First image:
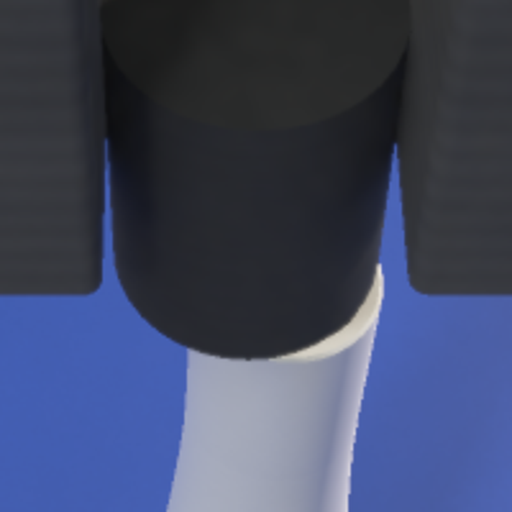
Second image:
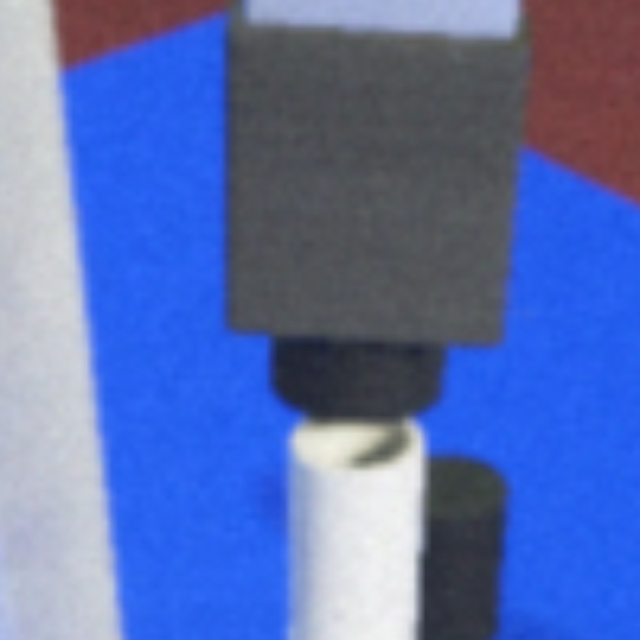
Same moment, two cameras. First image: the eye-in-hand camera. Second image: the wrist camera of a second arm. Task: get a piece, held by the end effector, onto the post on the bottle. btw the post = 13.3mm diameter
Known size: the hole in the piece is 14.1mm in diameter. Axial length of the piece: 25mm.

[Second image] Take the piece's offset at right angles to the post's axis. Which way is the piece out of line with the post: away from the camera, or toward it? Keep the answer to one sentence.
It is out of line away from the camera.
